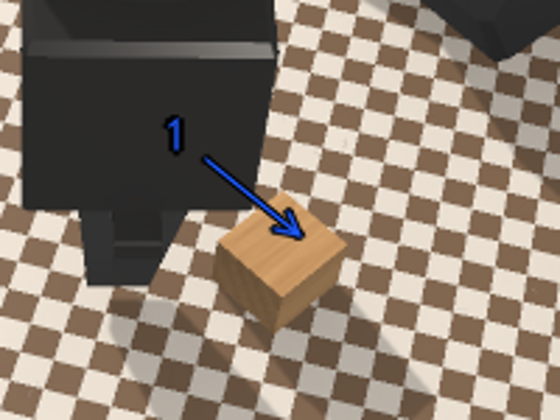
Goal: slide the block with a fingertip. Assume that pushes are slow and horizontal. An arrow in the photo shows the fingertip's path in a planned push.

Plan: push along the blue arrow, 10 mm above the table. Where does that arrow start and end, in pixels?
From [205, 159] to [298, 234]

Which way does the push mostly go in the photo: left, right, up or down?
right

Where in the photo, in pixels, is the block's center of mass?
[278, 261]

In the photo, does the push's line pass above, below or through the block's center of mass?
Above it

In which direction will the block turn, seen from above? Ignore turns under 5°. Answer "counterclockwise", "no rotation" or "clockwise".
clockwise
